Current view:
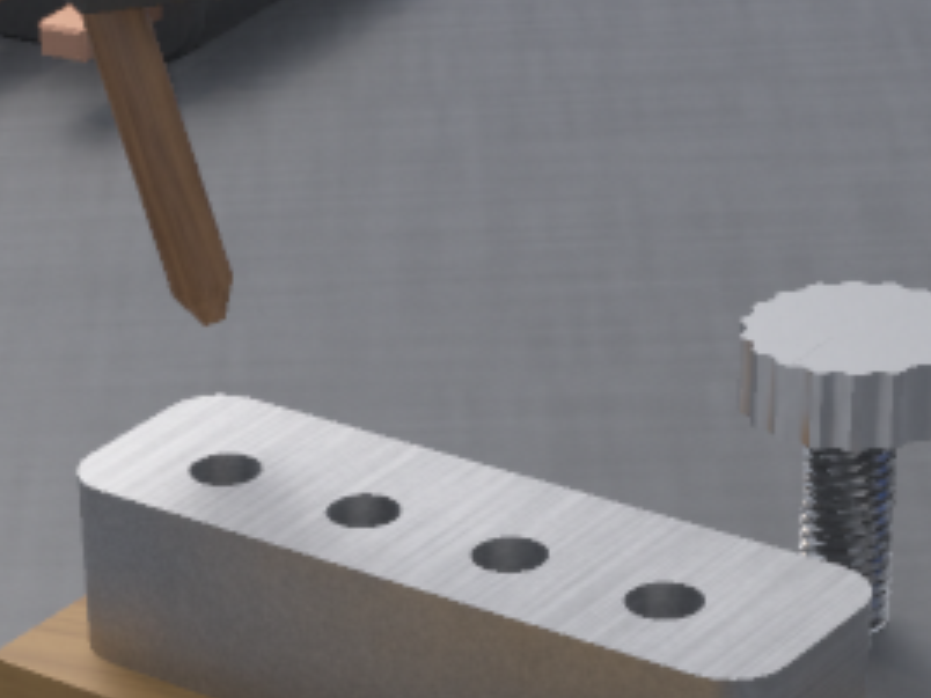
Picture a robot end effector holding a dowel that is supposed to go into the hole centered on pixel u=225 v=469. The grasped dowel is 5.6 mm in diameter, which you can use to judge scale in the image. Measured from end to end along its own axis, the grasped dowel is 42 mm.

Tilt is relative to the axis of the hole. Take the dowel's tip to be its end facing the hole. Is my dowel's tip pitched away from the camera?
No.
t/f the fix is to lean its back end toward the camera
true
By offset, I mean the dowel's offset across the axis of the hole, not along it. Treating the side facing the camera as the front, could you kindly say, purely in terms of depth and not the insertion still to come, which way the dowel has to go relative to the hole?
Toward the front
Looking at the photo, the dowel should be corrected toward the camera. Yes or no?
Yes
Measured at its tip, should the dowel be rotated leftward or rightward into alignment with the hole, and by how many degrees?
Leftward, 15°
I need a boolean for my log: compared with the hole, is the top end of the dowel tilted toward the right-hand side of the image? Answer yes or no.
no
